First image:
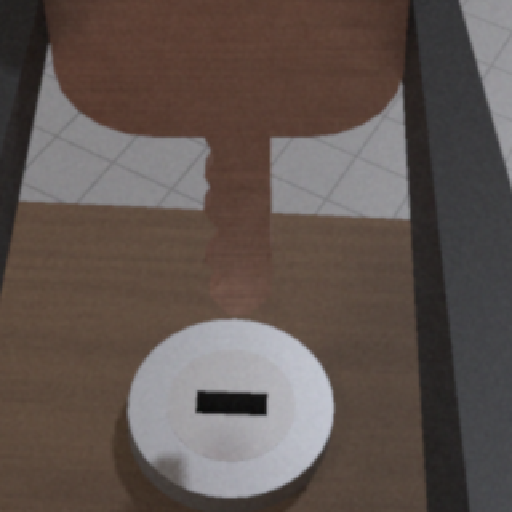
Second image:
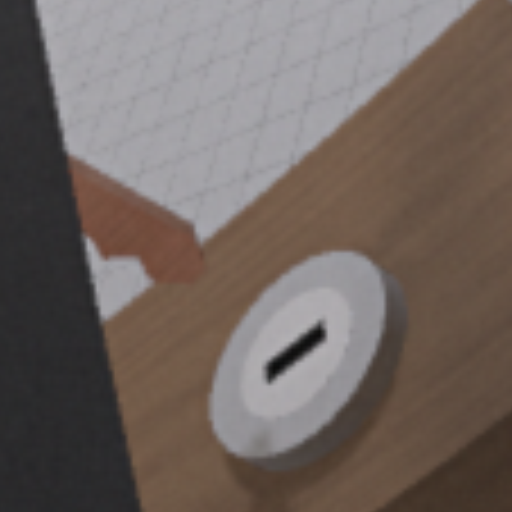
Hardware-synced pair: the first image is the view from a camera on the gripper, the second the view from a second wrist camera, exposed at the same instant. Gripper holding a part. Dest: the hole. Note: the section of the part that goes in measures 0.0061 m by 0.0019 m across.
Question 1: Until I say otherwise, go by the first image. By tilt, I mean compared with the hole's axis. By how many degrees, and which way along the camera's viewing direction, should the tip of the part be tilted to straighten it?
2° toward the camera
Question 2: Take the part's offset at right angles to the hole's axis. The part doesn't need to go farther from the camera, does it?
No, it doesn't.
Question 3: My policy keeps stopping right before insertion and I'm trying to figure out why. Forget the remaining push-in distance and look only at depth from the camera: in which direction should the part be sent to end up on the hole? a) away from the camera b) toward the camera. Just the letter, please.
b
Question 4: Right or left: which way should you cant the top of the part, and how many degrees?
Right, 4 degrees
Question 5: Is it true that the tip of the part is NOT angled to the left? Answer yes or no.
yes
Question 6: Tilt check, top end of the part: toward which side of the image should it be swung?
Right
